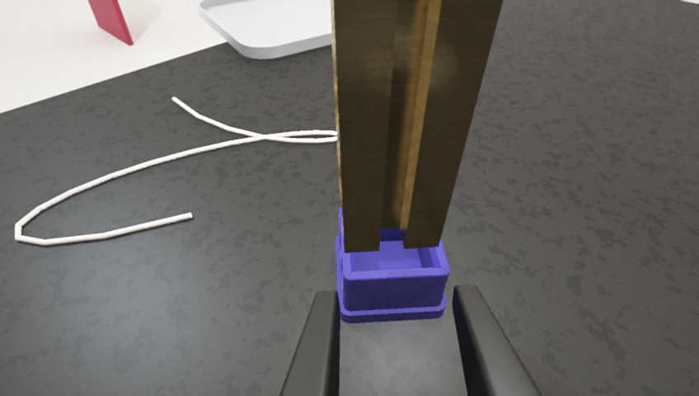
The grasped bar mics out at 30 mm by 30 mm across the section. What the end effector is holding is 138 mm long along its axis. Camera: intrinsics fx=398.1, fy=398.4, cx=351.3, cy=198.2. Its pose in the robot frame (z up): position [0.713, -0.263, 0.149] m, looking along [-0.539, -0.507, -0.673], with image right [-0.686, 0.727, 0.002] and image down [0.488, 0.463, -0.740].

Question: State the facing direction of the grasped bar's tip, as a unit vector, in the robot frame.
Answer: [-0.08, -0.06, -0.99]
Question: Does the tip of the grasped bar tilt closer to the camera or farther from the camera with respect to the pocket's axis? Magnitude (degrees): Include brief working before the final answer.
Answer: If it were straight, the grasped bar would be seen about 46° from end-on
It's seen about 40° from end-on
Its tail end leans 46 - 40 = 6° closer to the camera, so its tip points farther from the camera
Final answer: Farther, 6°
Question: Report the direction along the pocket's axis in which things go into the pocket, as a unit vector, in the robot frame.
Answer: [0.00, 0.00, -1.00]
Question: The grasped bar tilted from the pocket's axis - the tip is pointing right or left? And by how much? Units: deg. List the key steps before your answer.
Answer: Tip at (385, 213)
50 mm back along its center line: (395, 84)
If it were straight, that would be at (396, 74)
The difference has a component of 0.2 px right
At about 3.98 px/mm, that's 0.2 / 3.98 = 0.1 mm
Its tail end leans asin(0.1 / 50) = 0° that way
Final answer: 0°
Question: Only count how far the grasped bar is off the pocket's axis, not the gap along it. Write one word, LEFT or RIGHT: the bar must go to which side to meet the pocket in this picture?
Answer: RIGHT
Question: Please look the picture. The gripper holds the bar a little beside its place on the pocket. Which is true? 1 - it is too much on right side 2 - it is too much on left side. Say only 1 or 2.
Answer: 2
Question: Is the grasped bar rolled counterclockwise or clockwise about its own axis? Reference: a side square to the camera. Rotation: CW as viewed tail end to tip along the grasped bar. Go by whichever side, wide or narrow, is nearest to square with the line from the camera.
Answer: Counterclockwise
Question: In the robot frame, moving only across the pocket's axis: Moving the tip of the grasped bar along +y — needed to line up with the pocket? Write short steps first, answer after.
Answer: Move right ≈ 2.6 mm, along [-0.58, 0.81, 0.00]
Move farther from the camera ≈ 13.9 mm, along [-0.81, -0.58, 0.00]
y: 2.6 × 0.81 + 13.9 × -0.58 = -6.0 mm
Final answer: No
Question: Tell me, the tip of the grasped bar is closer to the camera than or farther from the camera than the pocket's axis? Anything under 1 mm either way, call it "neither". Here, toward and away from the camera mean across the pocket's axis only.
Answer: Closer
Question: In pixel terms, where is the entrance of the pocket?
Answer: (390, 236)
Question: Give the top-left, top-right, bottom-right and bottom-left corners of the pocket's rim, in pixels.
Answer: (351, 212), (419, 209), (435, 264), (356, 268)
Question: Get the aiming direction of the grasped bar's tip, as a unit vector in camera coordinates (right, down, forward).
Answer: [0.01, 0.67, 0.75]
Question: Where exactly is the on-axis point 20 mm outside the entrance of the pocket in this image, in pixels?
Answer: (394, 200)
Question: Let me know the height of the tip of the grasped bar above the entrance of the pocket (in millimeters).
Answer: 26.4 mm
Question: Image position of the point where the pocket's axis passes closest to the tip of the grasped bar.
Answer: (395, 188)
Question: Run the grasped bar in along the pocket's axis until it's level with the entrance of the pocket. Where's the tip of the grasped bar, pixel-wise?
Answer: (381, 262)
